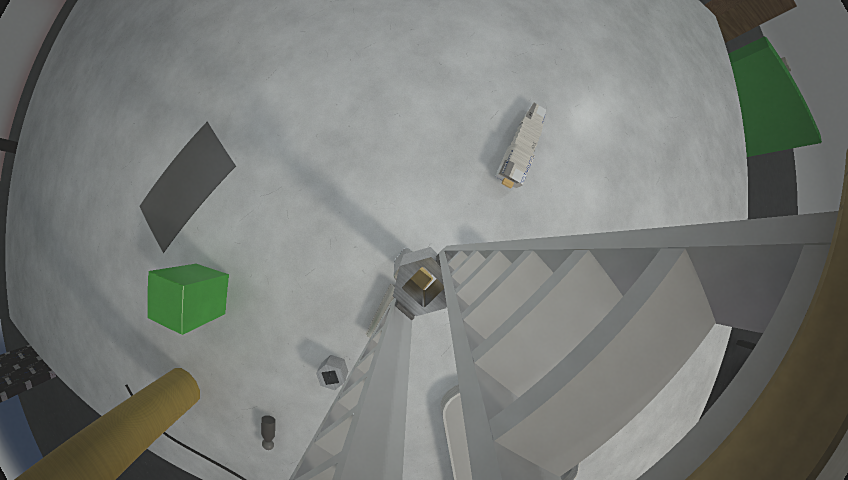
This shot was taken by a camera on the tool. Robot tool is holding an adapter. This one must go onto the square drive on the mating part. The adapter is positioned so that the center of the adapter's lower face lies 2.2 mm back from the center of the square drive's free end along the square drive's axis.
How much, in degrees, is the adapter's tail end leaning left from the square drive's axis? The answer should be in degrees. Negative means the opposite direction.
6

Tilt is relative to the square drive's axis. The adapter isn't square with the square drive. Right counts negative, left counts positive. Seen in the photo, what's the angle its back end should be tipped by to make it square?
-6°

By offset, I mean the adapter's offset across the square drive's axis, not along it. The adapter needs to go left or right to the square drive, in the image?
Left

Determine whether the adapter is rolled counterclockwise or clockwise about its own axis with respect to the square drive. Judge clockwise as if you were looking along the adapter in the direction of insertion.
clockwise

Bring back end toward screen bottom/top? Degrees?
Toward screen top, 8°

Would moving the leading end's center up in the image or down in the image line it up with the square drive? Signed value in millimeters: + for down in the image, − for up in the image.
4

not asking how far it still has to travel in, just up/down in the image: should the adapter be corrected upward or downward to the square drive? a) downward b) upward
a
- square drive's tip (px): [416, 280]
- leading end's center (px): [423, 272]
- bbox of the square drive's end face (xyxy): [400, 265, 431, 295]
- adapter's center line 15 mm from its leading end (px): [423, 282]
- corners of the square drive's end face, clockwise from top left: [414, 265], [431, 278], [417, 295], [400, 282]
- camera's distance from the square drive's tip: 14.8 cm
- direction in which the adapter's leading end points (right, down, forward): [0.00, -0.17, 0.99]
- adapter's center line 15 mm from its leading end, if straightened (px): [426, 277]
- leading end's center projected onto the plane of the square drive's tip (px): [423, 272]
